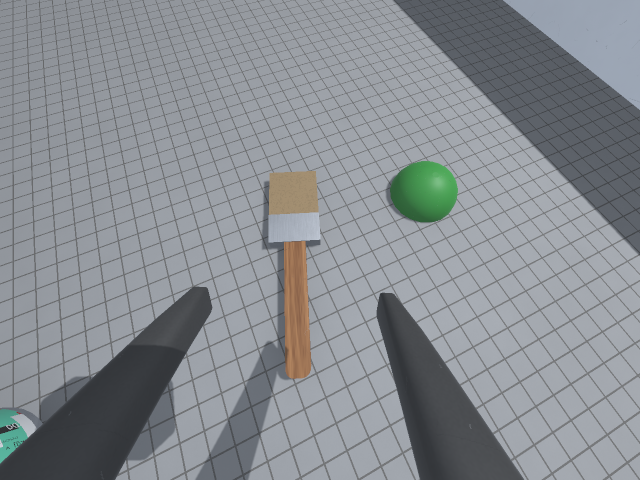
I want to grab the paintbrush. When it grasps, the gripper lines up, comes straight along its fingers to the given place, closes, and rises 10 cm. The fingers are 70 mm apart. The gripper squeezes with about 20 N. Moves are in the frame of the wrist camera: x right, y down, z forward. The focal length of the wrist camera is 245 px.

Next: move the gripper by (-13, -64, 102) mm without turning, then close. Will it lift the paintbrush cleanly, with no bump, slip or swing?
No
